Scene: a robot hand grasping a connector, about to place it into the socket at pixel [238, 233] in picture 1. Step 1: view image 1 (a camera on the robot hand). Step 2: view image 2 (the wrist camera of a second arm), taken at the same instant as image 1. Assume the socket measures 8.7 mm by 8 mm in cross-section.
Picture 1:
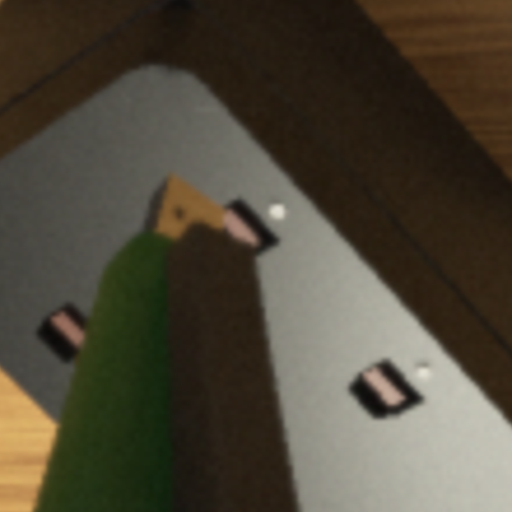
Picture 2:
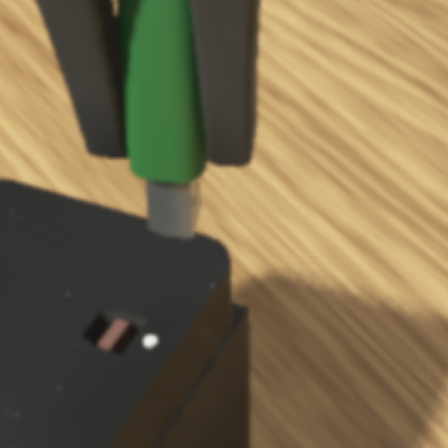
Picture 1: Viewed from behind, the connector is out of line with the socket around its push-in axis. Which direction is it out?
Counterclockwise
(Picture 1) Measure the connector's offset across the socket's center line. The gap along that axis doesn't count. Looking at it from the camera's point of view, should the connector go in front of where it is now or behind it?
behind
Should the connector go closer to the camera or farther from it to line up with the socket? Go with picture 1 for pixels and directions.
Farther
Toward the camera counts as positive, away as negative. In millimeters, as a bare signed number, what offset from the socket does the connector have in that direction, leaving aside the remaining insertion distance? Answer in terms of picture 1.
13
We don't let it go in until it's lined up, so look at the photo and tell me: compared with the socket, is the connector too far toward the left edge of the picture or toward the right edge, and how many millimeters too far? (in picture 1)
Toward the left edge, 7 mm
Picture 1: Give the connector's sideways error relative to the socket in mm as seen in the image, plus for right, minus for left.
-7 mm
